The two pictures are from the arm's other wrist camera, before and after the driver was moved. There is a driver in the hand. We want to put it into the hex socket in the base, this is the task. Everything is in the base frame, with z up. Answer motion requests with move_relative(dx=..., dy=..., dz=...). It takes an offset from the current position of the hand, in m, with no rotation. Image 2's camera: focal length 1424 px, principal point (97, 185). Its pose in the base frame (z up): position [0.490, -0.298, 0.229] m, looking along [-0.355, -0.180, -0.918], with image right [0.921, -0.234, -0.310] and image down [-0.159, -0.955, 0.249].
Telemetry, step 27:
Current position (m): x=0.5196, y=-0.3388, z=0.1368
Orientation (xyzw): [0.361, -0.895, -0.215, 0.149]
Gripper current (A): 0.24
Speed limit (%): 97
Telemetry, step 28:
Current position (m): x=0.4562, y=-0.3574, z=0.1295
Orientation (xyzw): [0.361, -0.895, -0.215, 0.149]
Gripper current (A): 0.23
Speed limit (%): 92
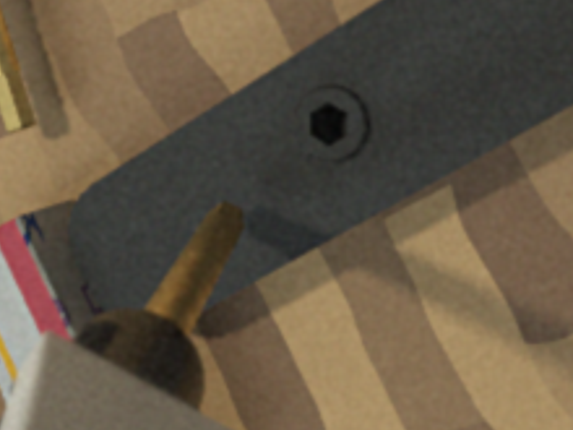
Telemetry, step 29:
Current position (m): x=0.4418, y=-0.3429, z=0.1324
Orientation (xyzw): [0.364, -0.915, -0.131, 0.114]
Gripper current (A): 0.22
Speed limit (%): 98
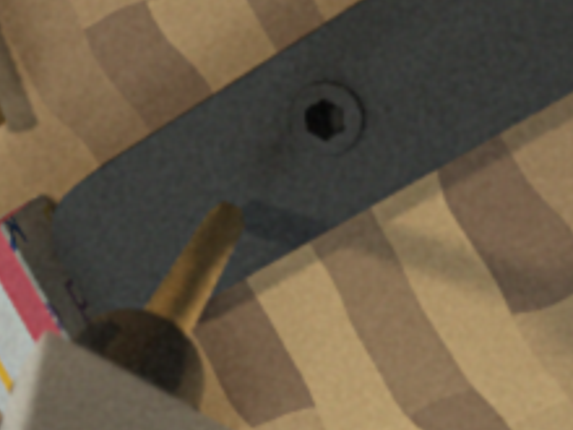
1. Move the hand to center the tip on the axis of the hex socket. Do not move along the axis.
move_relative(dx=0.0171, dy=0.0118, dz=0.0000)
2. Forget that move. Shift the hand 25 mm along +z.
move_relative(dx=0.0000, dy=0.0000, dz=0.0250)
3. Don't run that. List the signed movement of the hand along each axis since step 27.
x=-0.0778, y=-0.0041, z=-0.0044
